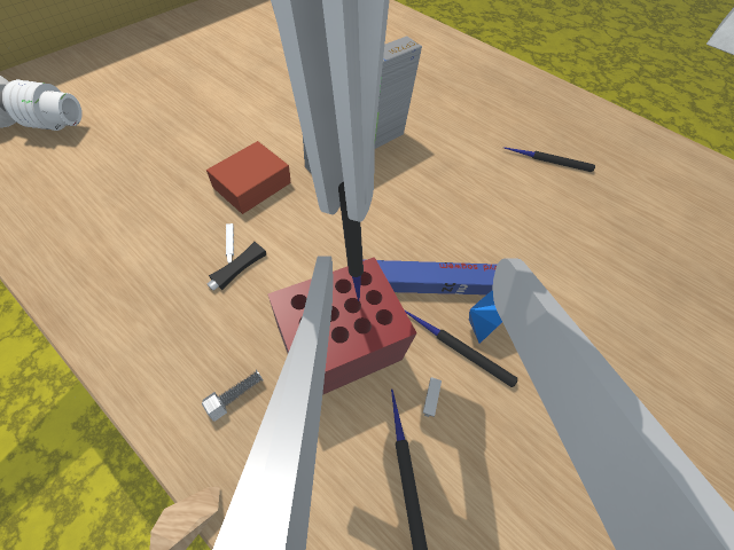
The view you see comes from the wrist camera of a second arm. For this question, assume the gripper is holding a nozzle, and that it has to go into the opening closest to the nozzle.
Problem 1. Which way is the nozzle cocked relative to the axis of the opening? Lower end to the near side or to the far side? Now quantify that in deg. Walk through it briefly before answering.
Lower end at (358,300)
50 mm back along its center line: (354,257)
If it were straight, that would be at (365,260)
The difference has a component of 1.8 px to the far side
At about 1.5 px/mm, that's 1.8 / 1.5 = 1.2 mm
Its top leans asin(1.2 / 50) = 1° that way, so its lower end points to the near side
=> Near side, 1°
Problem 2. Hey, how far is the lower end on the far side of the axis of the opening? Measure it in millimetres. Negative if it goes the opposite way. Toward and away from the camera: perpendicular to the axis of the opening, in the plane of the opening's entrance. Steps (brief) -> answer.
Lower end at (358,300), opening at (352,305)
Gap along the axis ≈ 3.0 mm
Pushed straight in, it lands at (358,302)
Its miss has a component of 3.3 px to the far side
Scale that way ≈ 1.33 px/mm
Offset = 3.3 / 1.33 = 2.5 mm
=> 2.5
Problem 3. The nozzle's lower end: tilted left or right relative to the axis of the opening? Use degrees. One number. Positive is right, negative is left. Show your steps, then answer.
Lower end at (358,300)
50 mm back along its center line: (354,257)
If it were straight, that would be at (365,260)
The difference has a component of 10.8 px left
At about 1.8 px/mm, that's 10.8 / 1.8 = 6.0 mm
Its top leans asin(6.0 / 50) = 7° that way, so its lower end points right
=> 7
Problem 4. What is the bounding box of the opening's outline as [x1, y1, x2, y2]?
[344, 297, 361, 313]
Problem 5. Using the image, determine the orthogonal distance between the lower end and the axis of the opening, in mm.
4.4 mm
